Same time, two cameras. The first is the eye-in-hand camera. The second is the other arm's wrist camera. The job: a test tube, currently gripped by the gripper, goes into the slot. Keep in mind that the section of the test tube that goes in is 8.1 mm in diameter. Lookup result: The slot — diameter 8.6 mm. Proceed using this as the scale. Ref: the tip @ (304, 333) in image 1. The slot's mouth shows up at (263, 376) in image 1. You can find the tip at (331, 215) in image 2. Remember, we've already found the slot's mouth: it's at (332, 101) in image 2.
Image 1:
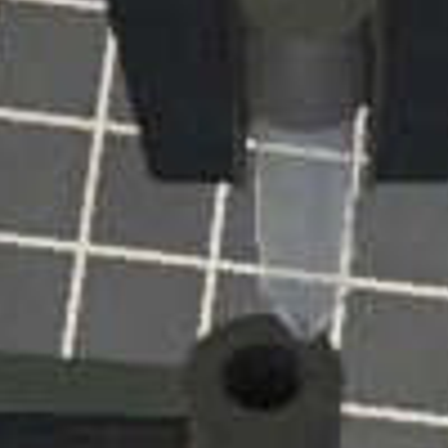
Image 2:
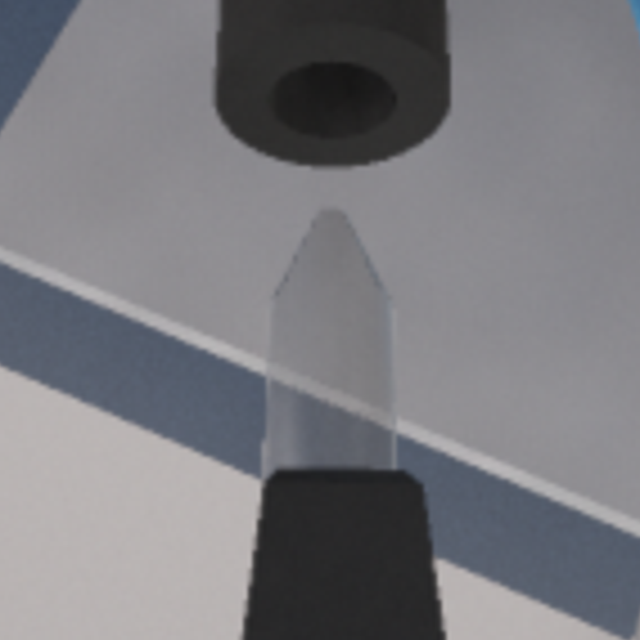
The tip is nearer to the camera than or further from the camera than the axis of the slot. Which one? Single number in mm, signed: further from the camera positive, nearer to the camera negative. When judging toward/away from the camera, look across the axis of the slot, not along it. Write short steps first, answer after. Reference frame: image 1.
Image 1: tip at (304, 333), slot at (263, 376)
Image 2: tip at (331, 215), slot at (332, 101)
Let g be the gap along the axis, d the offset away from image 1's camera, and s the offset to the right in image 1
s ≈ 4.1 mm
In image 1 it looks 3.9 mm out along the axis: 0.6 g + 0.8 d - 0.02 s = 3.9
In image 2 it looks 7.7 mm out along the axis: 0.8 g + 0.6 s = 7.7
Solving: g = 6.6 mm, d = 0.1 mm
Answer: 0.1
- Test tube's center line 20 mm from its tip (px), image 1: (305, 177)
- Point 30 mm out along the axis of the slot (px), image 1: (254, 147)
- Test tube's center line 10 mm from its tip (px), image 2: (330, 347)
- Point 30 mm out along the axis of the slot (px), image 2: (330, 530)
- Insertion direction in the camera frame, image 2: [0.02, -0.86, 0.51]
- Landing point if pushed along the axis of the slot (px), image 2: (331, 136)
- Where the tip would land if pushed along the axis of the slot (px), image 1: (304, 375)
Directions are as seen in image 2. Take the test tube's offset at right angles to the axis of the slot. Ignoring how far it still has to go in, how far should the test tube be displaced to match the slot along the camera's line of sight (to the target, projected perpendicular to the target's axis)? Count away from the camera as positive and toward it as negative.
-4.1 mm
